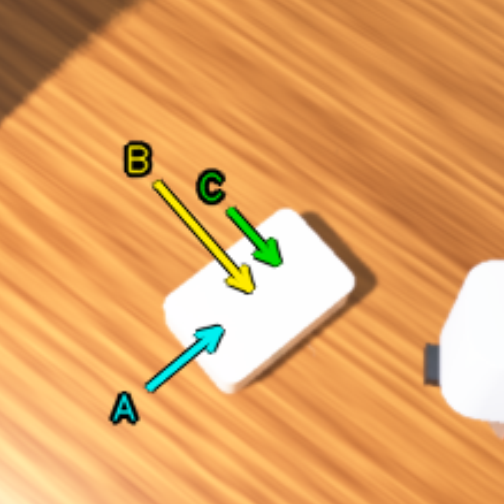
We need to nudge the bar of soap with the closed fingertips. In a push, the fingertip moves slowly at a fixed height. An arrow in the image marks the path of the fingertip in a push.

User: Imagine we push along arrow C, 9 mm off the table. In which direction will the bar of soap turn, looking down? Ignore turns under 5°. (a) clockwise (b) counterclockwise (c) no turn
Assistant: a
